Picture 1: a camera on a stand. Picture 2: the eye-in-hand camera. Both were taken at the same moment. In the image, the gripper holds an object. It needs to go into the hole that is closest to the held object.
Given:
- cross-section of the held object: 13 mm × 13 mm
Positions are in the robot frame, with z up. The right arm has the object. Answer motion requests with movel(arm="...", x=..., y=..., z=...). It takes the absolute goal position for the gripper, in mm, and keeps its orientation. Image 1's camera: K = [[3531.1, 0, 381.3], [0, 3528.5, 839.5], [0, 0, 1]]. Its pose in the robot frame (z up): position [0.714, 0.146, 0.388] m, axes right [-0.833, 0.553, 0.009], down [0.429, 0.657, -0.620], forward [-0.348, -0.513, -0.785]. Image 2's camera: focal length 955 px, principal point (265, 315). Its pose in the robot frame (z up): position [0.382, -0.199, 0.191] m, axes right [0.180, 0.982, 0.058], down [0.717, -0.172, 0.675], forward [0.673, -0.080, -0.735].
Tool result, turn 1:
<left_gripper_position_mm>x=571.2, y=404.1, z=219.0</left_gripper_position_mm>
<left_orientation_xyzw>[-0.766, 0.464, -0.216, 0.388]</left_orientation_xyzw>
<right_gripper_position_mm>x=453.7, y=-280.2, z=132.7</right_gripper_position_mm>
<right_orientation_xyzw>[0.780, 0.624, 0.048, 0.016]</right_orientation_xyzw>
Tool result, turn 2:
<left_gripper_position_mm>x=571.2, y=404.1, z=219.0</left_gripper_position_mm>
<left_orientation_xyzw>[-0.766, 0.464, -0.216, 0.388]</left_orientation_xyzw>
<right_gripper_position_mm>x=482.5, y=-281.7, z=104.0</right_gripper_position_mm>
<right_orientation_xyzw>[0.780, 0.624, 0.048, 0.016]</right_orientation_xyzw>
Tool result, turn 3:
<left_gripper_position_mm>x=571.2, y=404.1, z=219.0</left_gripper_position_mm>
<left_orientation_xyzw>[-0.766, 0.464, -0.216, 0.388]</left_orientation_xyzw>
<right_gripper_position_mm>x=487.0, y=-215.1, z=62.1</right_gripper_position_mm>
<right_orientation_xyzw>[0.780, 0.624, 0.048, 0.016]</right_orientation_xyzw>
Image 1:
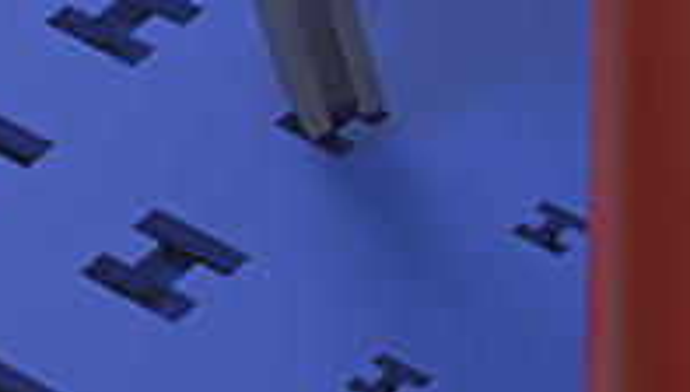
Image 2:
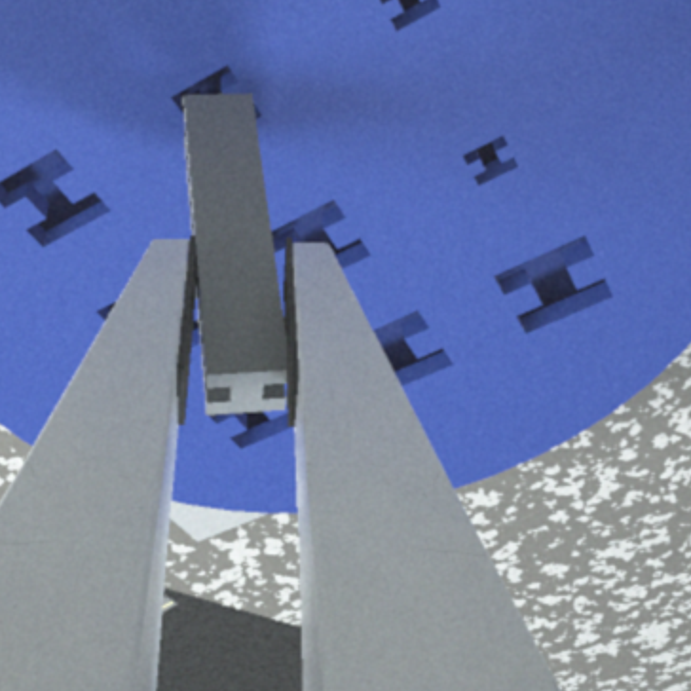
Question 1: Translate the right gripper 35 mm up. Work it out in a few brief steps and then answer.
Now at x=487.0, y=-215.1, z=62.1
Move by x=0.0, y=0.0, z=35.0
x: 487.0 + 0.0 = 487.0
y: -215.1 + 0.0 = -215.1
z: 62.1 + 35.0 = 97.1
Final answer: movel(arm="right", x=487.0, y=-215.1, z=97.1)
